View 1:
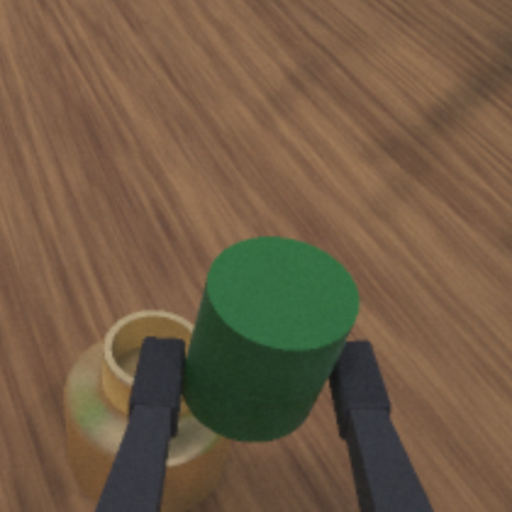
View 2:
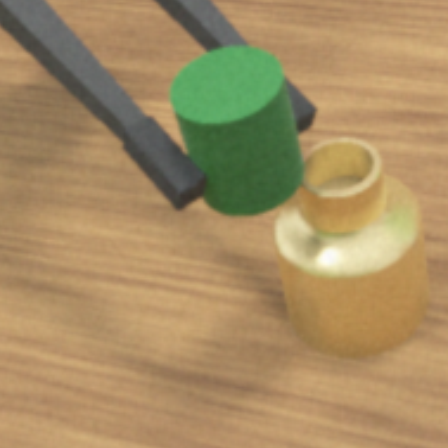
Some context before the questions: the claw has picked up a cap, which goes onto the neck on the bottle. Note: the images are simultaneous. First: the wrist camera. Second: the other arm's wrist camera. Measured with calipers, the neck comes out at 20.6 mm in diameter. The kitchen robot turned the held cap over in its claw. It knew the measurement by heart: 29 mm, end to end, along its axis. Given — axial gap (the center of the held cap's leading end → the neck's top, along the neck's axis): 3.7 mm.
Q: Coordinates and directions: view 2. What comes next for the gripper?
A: Tilt the cap's tail end 2° to the right and 4° away from the viewer, pivoting on its bottom. Shift the cap 20.2 mm to the right and 2.4 mm away from the viewer. Then push it straight on.
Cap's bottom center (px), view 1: [247, 388]
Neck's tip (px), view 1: [155, 348]
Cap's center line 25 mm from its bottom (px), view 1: [279, 304]
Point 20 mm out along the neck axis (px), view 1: [159, 285]
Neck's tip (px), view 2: [338, 165]
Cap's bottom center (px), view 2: [252, 176]
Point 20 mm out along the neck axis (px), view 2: [328, 98]
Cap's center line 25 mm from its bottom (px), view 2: [229, 96]
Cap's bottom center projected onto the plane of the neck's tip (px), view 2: [254, 188]
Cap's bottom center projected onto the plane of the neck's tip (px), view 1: [245, 398]
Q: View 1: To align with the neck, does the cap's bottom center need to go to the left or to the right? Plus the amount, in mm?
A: Left, 18.4 mm
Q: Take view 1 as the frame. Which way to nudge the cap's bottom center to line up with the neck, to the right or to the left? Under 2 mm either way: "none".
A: Left
